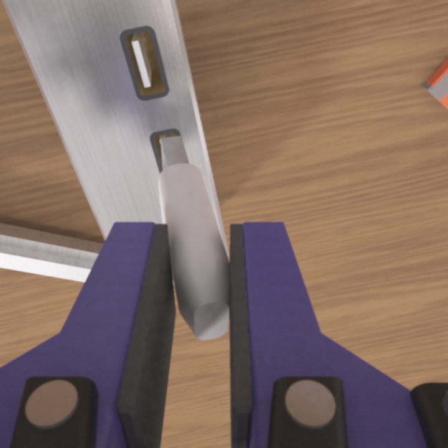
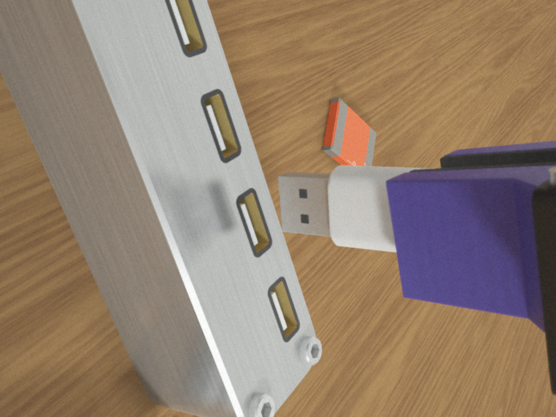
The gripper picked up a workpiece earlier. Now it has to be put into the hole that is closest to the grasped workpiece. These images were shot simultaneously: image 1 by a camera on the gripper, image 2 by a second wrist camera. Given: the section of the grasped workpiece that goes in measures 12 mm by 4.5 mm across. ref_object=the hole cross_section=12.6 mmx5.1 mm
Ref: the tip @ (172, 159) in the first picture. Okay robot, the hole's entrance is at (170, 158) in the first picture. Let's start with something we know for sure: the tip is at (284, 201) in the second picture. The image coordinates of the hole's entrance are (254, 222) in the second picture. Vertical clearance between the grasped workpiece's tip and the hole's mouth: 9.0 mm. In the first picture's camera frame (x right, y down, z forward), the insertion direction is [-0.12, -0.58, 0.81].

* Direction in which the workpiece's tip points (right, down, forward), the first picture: [-0.22, -0.68, 0.69]
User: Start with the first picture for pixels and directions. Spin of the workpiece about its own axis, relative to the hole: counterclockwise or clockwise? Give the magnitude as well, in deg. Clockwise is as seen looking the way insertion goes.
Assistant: Clockwise, 10°
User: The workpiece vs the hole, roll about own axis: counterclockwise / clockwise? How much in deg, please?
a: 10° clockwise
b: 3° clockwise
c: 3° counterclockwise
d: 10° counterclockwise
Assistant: a
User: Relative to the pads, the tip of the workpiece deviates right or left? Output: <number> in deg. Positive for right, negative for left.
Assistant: -13
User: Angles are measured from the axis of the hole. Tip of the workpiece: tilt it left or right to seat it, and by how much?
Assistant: Right by 7°
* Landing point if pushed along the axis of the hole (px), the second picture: (252, 203)
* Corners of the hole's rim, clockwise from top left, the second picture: (238, 201), (252, 191), (269, 242), (256, 253)
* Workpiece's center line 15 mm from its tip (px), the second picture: (351, 206)
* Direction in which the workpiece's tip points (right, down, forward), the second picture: [-0.87, -0.07, 0.49]
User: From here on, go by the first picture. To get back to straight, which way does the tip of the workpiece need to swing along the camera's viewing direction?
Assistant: Away from the camera
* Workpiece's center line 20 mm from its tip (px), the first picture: (187, 222)
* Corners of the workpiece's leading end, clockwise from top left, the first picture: (160, 137), (181, 135), (183, 180), (164, 182)
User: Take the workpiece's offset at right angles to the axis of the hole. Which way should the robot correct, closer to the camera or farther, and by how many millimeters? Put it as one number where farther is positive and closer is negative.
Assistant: +4.2 mm
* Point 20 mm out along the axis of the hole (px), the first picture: (172, 203)
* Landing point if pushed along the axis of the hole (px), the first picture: (171, 142)
